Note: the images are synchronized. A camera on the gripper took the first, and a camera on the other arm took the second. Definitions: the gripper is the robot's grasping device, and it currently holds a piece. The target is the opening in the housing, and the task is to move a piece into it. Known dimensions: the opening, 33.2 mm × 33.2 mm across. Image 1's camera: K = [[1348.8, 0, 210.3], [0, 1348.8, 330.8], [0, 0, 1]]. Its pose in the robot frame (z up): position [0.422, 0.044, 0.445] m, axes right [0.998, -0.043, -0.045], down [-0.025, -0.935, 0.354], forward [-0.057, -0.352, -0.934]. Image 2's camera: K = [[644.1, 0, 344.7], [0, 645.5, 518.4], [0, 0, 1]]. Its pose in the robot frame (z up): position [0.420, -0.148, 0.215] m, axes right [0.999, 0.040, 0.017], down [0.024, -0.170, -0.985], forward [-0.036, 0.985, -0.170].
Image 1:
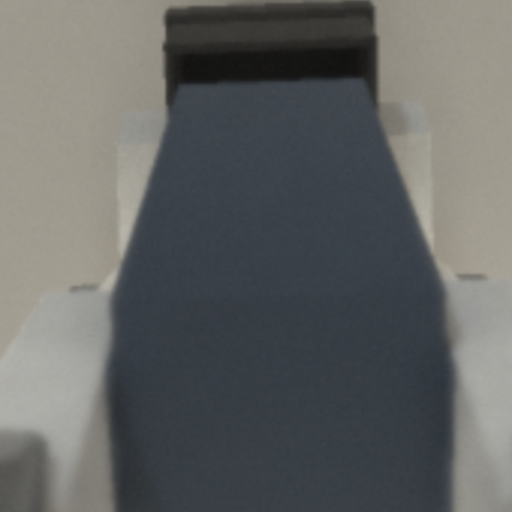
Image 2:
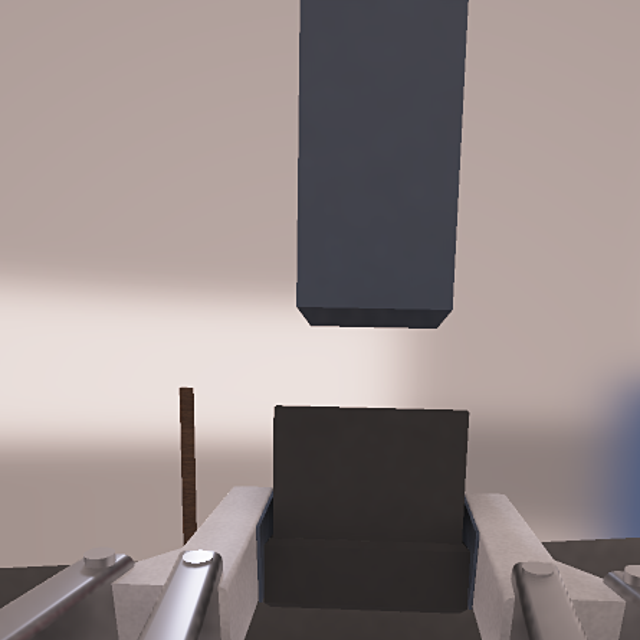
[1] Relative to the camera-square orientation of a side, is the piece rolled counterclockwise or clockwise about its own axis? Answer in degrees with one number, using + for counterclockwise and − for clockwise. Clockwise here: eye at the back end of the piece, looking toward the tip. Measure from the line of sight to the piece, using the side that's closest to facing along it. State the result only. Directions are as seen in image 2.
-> 0
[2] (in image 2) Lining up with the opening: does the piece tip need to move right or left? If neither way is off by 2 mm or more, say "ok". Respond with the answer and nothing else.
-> ok
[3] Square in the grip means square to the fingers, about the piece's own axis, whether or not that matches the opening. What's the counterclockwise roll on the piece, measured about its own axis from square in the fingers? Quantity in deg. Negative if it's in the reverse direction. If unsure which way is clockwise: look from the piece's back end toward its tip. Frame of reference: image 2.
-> 0
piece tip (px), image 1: [273, 171]
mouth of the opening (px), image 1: [272, 146]
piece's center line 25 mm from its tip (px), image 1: [274, 214]
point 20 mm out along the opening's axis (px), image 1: [273, 174]
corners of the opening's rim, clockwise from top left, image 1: [172, 53], [368, 46], [368, 235], [182, 240]
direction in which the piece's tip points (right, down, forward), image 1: [0.04, -0.35, 0.93]
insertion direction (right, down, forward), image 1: [0.04, -0.35, 0.93]
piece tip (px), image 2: [373, 318]
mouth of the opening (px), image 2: [371, 407]
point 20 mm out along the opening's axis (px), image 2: [374, 309]
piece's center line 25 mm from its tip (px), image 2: [377, 190]
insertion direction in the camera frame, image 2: [-0.02, 0.99, 0.17]
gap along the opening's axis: 18.2 mm
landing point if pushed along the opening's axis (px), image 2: [371, 407]
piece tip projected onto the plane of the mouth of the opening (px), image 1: [272, 146]
